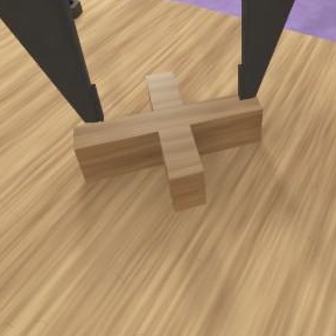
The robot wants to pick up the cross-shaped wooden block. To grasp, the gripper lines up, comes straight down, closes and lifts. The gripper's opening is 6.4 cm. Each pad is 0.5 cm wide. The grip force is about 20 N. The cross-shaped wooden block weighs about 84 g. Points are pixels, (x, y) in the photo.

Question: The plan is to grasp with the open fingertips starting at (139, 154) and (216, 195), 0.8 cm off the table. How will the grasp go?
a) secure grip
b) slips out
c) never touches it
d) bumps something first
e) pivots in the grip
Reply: d
